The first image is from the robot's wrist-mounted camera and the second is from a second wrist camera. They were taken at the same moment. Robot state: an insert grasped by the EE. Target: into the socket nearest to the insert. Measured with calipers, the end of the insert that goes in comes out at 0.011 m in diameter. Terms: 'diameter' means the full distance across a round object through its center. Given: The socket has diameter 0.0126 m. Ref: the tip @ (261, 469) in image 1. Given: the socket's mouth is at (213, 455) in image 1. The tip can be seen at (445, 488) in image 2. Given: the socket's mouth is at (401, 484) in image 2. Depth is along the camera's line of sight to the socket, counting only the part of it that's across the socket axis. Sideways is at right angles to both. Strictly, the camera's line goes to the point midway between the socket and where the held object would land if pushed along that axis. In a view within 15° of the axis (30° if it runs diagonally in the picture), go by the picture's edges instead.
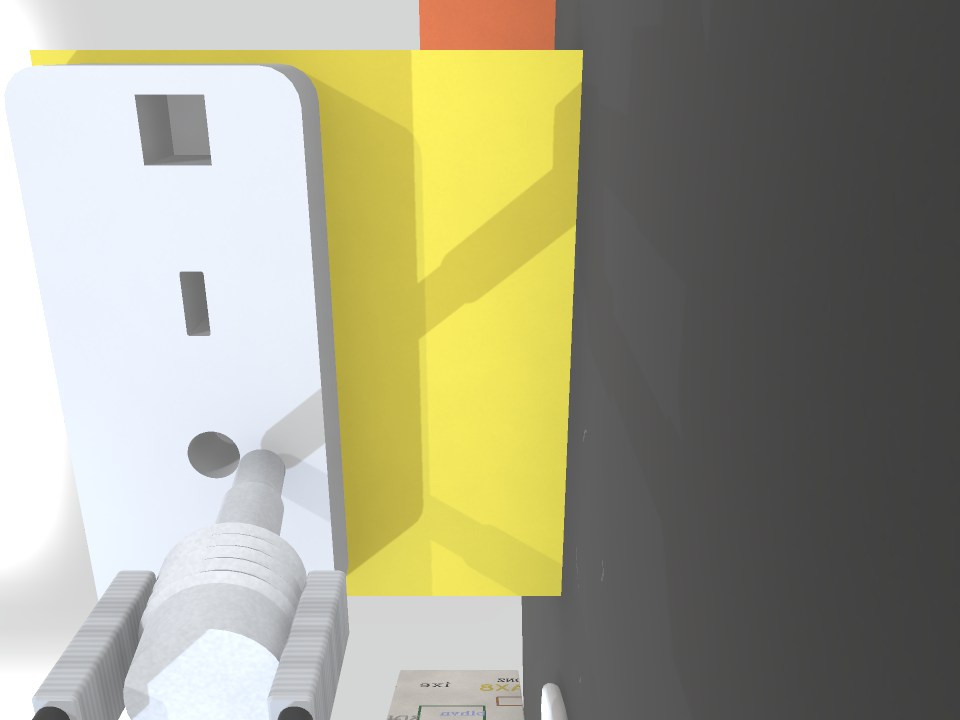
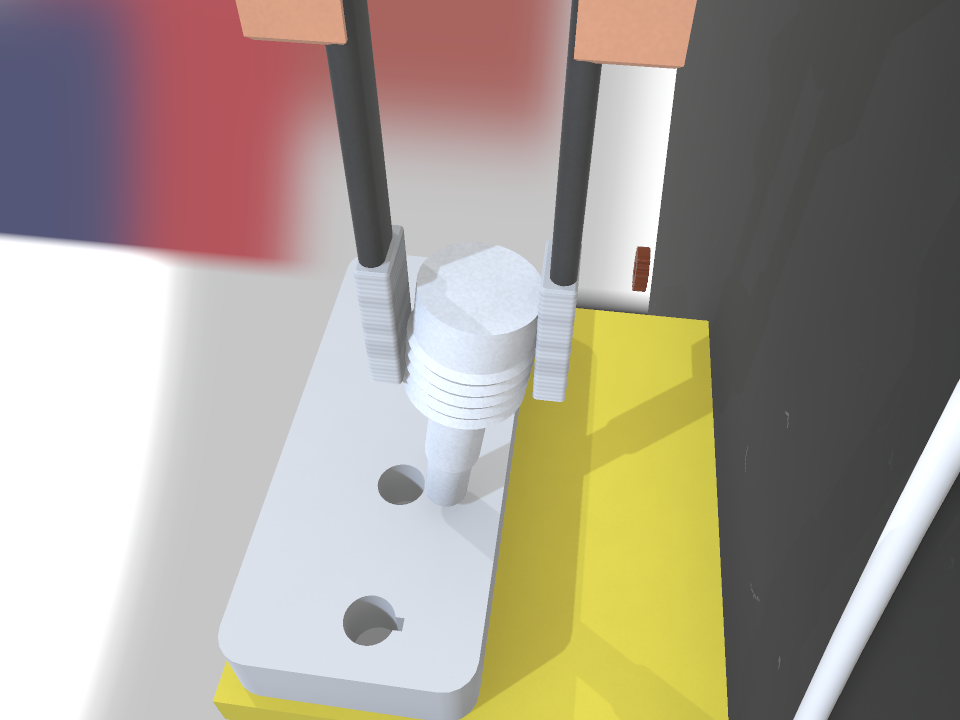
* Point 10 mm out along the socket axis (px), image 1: (200, 475)
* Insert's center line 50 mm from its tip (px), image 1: (231, 597)
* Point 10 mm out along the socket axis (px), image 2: (398, 463)
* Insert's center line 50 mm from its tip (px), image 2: (466, 367)
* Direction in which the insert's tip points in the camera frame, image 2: [-0.12, 0.63, 0.76]
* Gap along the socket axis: 3.5 mm
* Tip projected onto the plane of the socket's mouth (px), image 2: (445, 496)
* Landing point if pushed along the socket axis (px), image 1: (265, 462)
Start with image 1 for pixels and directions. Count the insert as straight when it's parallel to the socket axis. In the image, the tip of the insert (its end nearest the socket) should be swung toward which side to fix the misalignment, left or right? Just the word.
right
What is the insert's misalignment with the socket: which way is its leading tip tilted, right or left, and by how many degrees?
Left, 6 degrees
